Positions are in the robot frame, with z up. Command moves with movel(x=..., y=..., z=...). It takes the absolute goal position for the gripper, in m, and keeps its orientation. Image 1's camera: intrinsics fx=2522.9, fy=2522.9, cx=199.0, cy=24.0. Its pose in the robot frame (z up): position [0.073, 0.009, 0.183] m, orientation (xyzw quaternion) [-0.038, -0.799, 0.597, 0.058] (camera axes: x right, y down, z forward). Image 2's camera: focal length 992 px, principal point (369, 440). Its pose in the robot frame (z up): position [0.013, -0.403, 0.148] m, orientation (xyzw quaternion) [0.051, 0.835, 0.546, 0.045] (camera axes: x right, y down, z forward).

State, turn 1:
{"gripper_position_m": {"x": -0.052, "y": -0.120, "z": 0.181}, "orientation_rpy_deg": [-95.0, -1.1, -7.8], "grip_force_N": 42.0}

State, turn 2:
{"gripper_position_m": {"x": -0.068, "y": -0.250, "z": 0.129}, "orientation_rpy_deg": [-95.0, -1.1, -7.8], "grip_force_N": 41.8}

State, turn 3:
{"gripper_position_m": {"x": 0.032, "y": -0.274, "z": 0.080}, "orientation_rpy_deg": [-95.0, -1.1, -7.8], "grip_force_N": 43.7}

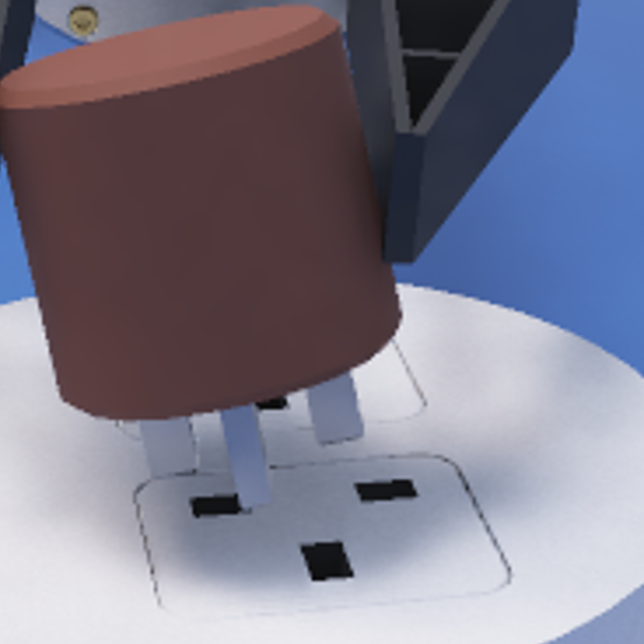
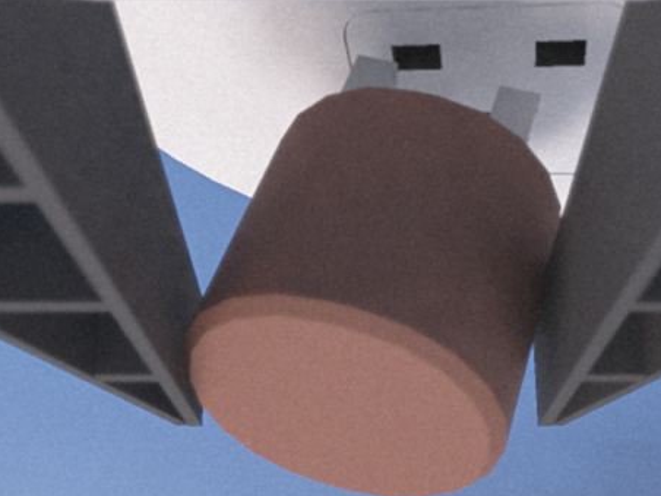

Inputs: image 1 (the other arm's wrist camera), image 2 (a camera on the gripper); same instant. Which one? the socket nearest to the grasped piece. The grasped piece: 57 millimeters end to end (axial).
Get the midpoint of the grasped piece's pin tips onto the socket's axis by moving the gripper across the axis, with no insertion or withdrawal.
movel(x=0.025, y=-0.273, z=0.081)
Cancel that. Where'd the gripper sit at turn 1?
{"x": -0.052, "y": -0.120, "z": 0.181}
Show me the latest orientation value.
[-95.0, -1.1, -7.8]
